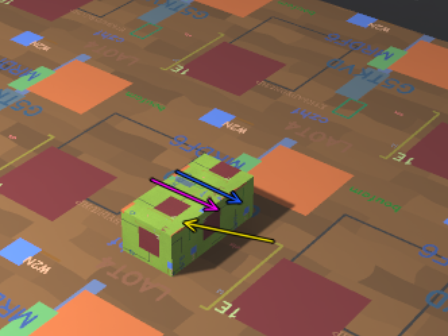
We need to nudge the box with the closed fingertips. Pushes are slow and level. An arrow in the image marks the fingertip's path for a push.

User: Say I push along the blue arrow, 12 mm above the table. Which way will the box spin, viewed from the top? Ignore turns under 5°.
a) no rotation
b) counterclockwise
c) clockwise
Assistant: c
